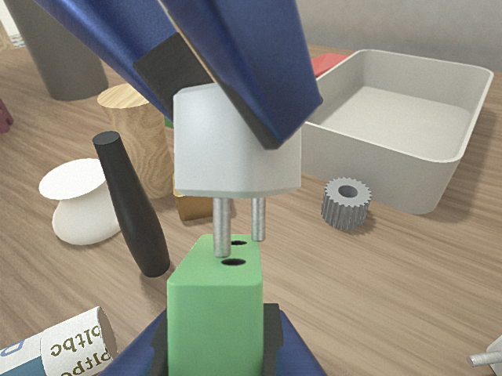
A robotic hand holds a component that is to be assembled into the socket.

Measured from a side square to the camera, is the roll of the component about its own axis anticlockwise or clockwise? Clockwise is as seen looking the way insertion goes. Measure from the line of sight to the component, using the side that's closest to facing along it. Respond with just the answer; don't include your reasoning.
Clockwise
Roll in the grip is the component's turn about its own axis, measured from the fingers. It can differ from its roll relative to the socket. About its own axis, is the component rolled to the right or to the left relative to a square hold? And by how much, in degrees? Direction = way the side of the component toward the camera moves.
Right, 30.0°
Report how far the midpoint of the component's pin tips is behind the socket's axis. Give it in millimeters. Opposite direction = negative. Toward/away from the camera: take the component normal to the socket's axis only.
1.0
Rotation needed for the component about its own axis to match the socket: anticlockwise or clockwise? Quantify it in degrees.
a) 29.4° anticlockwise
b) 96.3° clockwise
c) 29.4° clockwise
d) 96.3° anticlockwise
a
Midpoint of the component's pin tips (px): (242, 247)
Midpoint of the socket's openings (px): (235, 251)
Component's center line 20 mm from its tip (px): (241, 174)
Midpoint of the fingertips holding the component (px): (251, 132)
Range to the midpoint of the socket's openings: 8.4 cm
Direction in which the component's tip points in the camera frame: [0.00, 1.00, 0.06]
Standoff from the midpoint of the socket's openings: 0.7 mm
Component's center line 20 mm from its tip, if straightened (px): (241, 174)
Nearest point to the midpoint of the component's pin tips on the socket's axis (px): (235, 248)
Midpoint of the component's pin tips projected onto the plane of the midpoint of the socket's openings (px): (242, 250)
